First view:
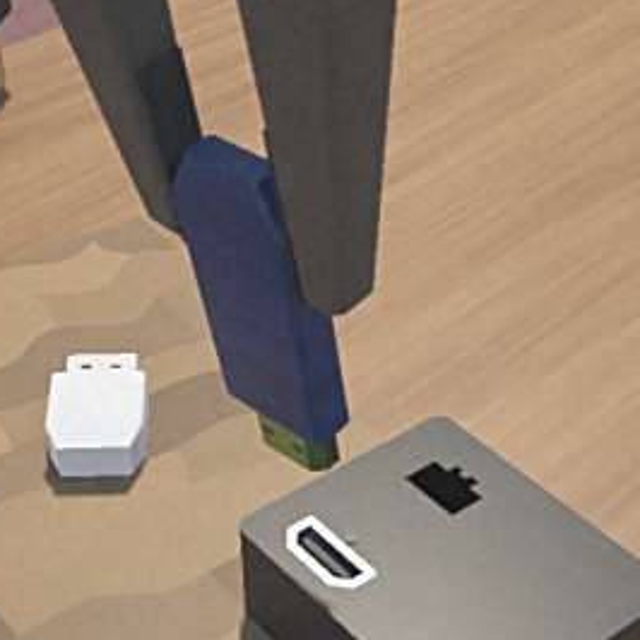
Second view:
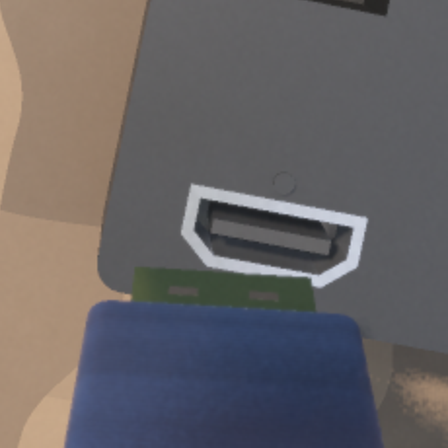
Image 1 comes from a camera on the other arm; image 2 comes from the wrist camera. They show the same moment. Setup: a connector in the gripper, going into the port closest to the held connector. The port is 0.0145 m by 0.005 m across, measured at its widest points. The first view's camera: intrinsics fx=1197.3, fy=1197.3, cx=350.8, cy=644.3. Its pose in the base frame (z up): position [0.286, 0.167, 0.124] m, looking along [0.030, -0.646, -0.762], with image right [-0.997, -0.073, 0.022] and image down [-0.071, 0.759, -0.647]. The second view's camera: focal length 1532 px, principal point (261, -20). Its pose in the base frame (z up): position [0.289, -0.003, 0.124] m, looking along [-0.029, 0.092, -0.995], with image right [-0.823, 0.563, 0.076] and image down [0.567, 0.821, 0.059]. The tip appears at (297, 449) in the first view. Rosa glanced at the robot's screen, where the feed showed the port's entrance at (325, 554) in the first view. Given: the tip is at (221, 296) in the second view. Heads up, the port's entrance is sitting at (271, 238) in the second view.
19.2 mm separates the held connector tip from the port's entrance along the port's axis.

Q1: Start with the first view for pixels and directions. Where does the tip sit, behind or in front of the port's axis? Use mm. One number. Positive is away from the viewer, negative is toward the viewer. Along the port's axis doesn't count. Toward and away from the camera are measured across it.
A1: 4
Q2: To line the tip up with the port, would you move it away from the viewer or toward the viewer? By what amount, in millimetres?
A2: Toward, 4 mm
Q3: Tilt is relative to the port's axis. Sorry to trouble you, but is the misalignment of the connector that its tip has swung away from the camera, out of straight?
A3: Yes
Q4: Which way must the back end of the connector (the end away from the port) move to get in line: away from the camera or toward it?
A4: Away from the camera
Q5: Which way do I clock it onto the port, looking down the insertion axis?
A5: Clockwise
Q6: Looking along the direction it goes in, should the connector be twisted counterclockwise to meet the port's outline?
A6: No.
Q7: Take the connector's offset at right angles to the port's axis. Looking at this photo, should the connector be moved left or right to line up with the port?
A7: It should be moved right.
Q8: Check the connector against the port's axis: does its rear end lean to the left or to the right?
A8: Left
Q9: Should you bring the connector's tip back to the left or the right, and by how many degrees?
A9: The left, 8°
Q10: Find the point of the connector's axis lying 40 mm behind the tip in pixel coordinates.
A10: (247, 228)
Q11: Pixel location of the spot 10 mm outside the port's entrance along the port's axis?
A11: (326, 509)
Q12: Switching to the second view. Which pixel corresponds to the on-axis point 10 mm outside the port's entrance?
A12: (281, 265)
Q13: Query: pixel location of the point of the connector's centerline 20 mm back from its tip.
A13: (222, 424)
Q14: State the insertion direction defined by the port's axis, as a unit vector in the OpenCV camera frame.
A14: [-0.08, -0.06, 1.00]
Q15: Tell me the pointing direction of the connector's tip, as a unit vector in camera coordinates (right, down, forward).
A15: [-0.03, -0.23, 0.97]
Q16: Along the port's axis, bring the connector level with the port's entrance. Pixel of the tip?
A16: (210, 241)
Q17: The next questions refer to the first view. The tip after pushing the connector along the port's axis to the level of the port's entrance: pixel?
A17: (298, 539)
